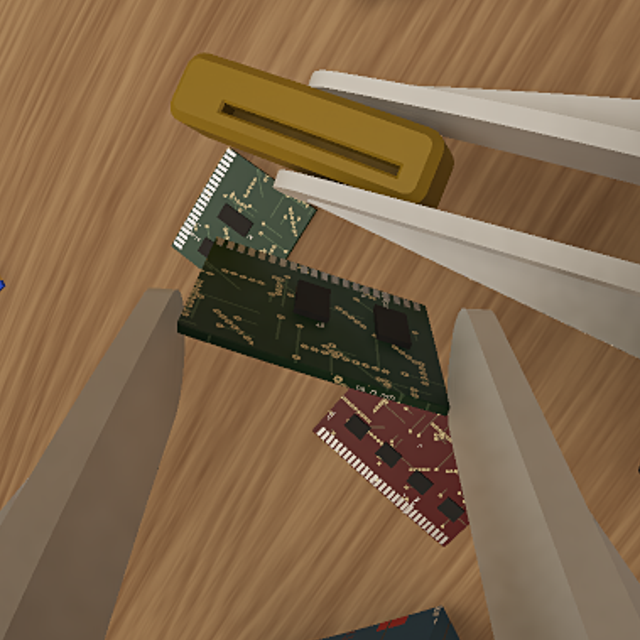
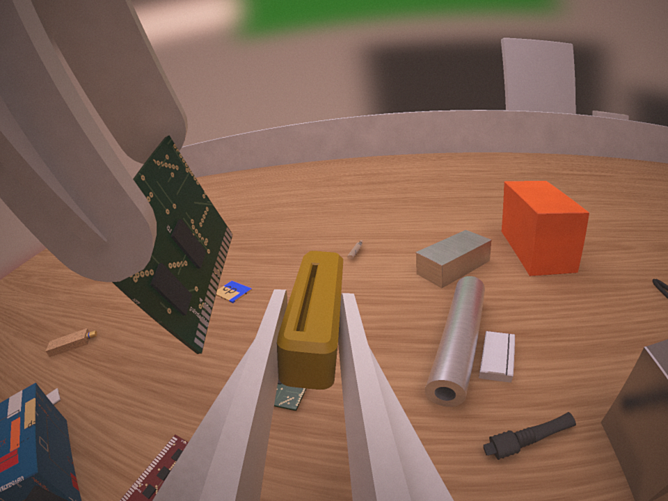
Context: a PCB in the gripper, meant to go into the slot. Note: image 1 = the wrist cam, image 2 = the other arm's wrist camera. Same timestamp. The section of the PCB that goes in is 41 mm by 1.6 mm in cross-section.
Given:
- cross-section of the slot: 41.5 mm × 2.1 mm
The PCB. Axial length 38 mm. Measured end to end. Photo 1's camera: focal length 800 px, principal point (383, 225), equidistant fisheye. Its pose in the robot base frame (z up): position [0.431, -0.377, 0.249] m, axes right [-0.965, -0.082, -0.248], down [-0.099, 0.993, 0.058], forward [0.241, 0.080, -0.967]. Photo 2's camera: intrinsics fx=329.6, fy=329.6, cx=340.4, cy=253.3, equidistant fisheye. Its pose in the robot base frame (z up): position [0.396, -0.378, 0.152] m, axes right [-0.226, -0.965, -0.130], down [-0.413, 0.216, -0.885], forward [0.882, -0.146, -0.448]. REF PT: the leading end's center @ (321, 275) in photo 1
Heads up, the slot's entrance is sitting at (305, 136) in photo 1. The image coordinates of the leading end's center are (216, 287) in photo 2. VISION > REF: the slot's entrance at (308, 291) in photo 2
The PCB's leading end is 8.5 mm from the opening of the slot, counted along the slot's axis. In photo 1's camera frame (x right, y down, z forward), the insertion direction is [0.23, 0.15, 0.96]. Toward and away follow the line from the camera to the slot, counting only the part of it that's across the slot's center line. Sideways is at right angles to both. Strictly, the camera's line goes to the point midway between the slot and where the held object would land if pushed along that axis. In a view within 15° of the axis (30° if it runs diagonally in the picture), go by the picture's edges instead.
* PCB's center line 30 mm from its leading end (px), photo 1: (316, 347)
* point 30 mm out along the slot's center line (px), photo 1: (250, 91)
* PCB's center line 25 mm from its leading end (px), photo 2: (163, 224)
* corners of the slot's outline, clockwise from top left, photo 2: (312, 263), (318, 263), (303, 330), (295, 329)
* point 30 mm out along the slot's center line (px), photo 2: (312, 201)
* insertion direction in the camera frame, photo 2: [-0.07, 0.91, 0.41]
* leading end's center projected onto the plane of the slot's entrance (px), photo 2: (219, 312)
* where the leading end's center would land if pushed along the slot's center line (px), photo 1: (334, 279)

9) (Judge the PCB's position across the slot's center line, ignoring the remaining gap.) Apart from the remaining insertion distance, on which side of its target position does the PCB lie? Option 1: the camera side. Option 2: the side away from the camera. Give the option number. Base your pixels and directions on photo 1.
1

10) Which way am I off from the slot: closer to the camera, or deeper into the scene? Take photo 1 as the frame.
Closer to the camera.

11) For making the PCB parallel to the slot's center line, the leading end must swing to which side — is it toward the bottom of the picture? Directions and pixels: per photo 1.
yes

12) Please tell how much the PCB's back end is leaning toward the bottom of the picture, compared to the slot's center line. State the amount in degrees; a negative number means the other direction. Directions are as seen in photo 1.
15

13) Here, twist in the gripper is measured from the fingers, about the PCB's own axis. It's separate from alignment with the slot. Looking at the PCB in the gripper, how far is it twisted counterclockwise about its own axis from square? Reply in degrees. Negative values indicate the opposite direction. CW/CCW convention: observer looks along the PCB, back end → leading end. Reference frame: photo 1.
-15

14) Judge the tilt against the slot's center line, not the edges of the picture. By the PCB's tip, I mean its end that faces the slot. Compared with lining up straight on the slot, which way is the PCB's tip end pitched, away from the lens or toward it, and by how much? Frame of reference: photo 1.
Away from the lens, 27°
